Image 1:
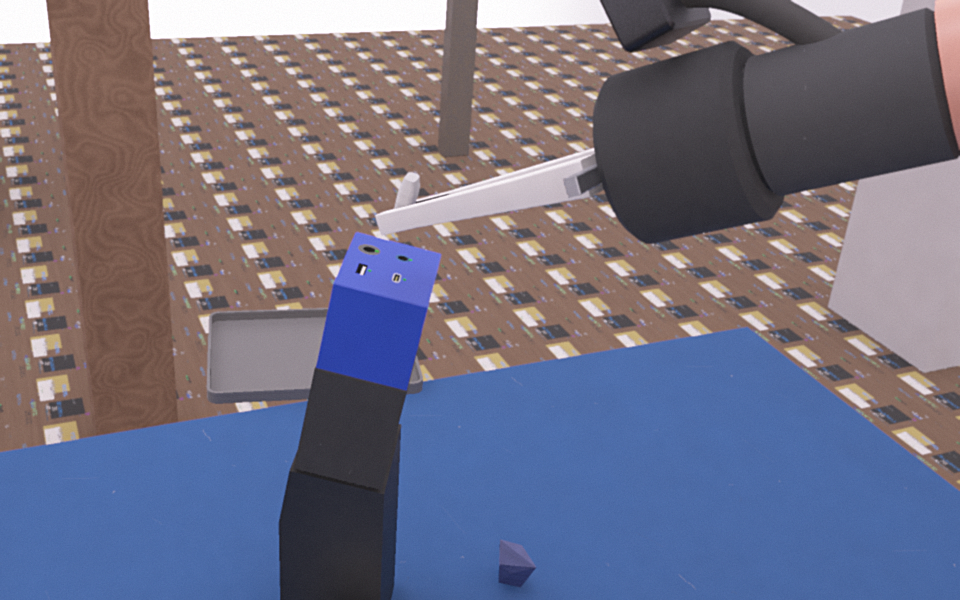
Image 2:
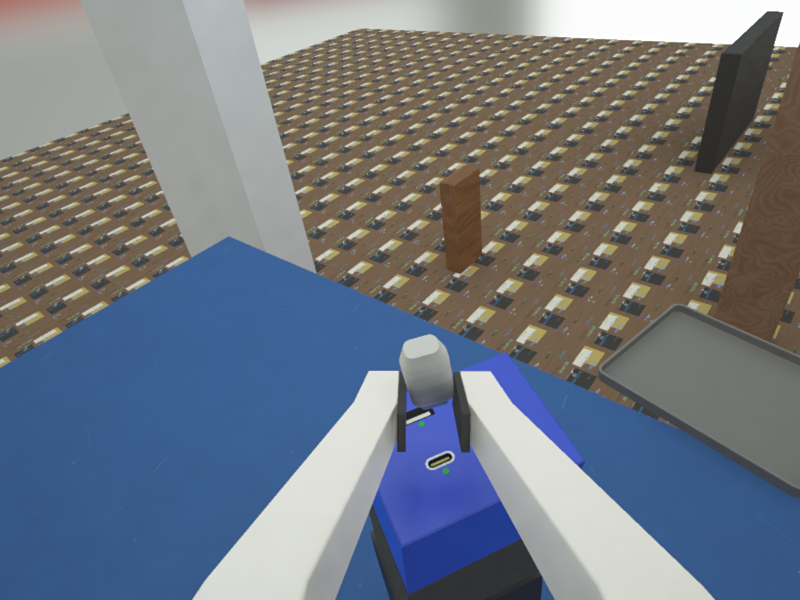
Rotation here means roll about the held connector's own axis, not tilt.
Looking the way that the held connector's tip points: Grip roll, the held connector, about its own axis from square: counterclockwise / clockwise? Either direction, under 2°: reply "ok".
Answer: Counterclockwise
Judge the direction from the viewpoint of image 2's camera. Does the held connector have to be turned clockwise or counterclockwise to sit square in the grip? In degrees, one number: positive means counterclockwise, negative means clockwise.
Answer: -13
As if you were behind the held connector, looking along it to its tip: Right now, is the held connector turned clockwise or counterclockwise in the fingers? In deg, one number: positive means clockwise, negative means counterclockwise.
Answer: -13
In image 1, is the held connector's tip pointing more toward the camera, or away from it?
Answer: Away
